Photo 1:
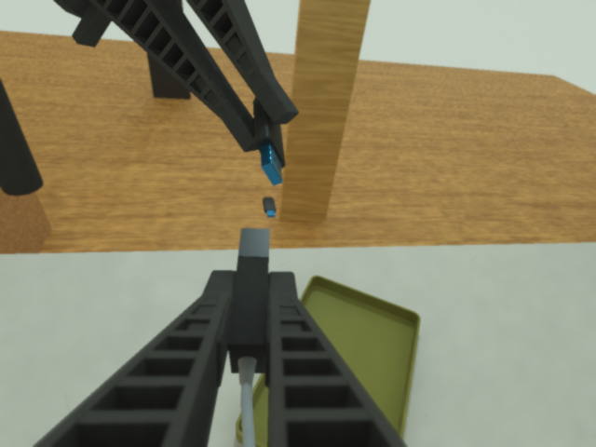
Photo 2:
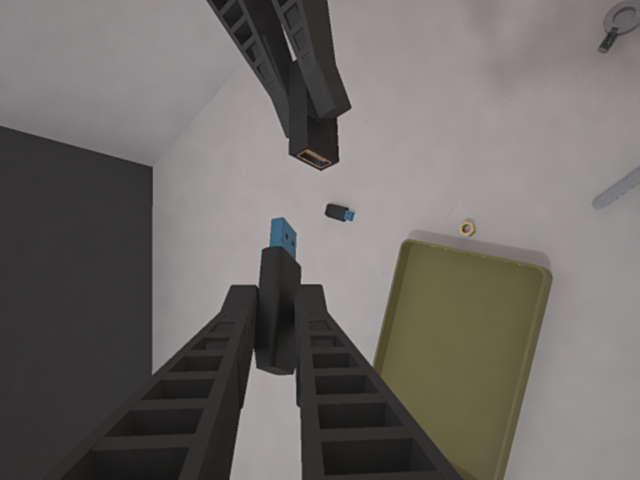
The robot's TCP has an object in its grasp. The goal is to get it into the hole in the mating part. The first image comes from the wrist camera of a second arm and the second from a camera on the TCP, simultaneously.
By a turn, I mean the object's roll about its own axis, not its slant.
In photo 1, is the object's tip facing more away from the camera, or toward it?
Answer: Toward
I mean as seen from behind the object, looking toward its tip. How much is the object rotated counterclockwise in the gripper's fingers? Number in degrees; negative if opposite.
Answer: +22
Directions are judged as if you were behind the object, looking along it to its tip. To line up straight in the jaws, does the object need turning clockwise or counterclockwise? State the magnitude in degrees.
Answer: Clockwise, 22°
